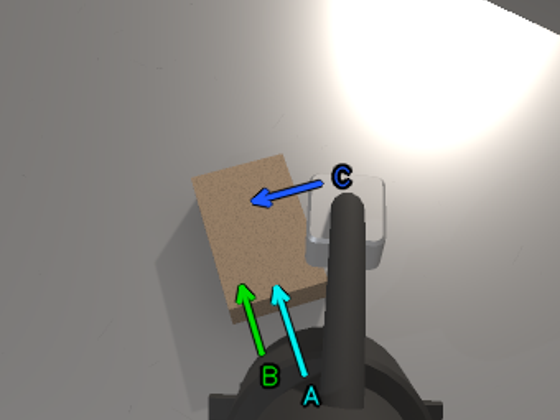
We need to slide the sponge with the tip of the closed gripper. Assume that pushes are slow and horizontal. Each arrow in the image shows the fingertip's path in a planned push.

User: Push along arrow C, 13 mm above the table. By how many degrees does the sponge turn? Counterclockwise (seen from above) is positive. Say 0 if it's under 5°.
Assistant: 32
